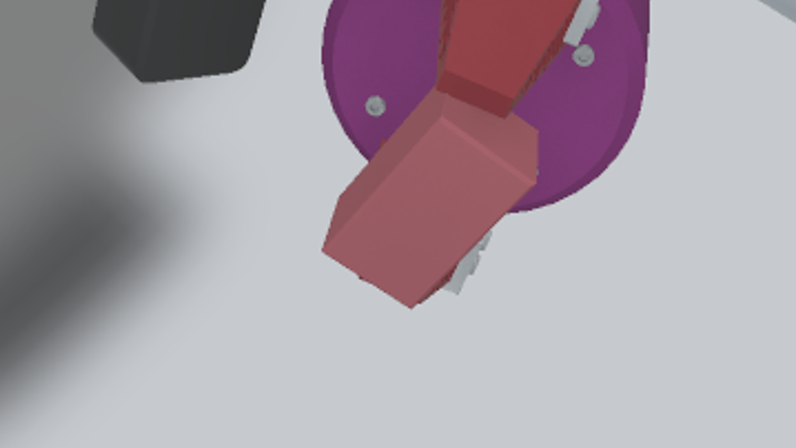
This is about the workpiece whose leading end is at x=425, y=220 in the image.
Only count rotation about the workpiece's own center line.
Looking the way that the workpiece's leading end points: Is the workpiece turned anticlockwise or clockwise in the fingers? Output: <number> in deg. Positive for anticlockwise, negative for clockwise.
17
